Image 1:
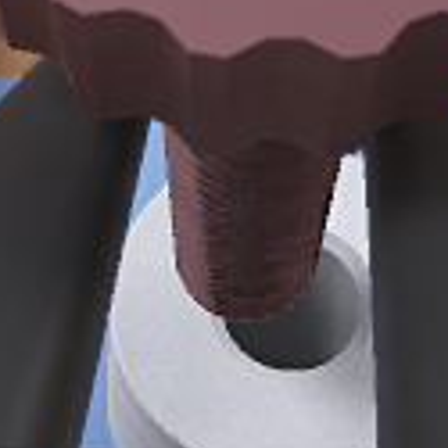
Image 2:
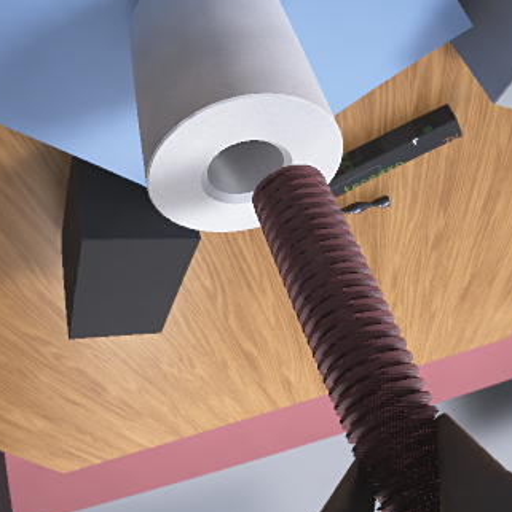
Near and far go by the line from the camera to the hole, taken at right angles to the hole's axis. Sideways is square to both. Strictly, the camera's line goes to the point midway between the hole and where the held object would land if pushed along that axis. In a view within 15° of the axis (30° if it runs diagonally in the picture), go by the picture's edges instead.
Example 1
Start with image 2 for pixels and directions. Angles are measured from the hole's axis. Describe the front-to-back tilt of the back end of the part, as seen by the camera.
Leaning toward the camera
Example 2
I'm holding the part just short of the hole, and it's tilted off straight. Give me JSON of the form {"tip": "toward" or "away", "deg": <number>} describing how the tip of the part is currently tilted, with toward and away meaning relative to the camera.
{"tip": "away", "deg": 2}
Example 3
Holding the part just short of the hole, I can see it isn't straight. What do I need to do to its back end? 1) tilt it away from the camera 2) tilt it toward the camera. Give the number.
1
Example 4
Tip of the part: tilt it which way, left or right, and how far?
4° to the right
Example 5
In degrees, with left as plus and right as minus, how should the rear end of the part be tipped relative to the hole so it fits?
+4°
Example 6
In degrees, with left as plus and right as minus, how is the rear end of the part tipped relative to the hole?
-4°
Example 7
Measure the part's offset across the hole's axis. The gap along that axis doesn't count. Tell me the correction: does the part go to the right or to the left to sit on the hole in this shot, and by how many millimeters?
To the left, 9 millimeters
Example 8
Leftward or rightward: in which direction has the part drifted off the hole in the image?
Rightward
